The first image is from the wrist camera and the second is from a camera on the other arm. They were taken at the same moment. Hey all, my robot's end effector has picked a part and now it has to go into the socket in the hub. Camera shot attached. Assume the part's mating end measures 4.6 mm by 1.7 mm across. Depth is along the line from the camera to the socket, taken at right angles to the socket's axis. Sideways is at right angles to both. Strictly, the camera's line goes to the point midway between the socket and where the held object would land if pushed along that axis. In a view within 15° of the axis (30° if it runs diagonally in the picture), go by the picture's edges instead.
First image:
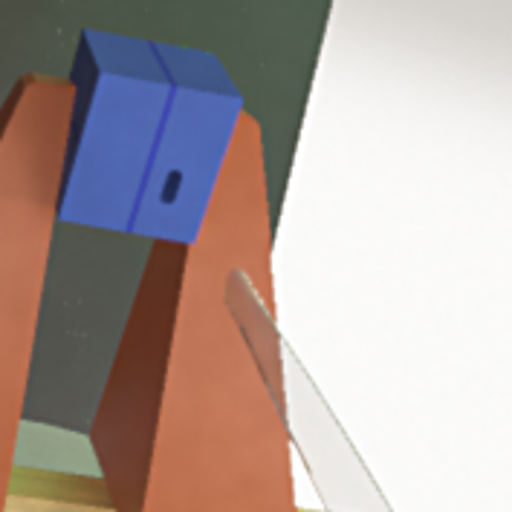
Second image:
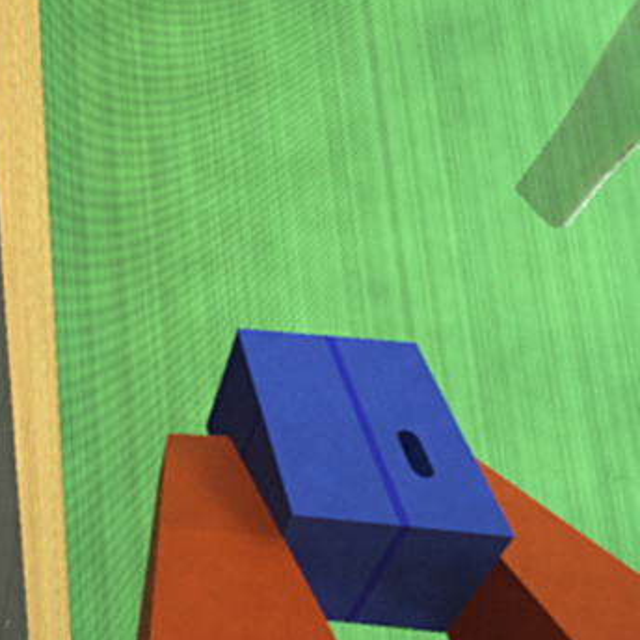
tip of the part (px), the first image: (233, 286)
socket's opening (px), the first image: (171, 187)
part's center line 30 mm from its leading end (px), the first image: (343, 484)
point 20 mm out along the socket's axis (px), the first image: (207, 266)
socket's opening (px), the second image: (415, 453)
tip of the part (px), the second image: (540, 206)
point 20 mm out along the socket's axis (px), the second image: (504, 293)
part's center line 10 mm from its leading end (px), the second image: (622, 98)
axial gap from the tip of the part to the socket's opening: 27.1 mm
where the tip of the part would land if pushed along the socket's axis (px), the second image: (414, 435)
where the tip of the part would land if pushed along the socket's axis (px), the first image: (180, 175)
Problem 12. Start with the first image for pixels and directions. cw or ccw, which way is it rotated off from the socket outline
ccw
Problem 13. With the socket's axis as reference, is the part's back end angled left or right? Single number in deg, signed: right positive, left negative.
+2
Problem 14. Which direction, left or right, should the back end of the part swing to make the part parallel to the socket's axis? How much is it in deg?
left, 2°
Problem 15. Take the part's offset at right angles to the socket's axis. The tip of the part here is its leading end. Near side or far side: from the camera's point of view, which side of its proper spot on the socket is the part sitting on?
Near side
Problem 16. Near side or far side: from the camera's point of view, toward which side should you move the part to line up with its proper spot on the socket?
Far side
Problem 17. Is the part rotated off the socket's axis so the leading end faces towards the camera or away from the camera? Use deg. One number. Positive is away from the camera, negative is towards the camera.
-6
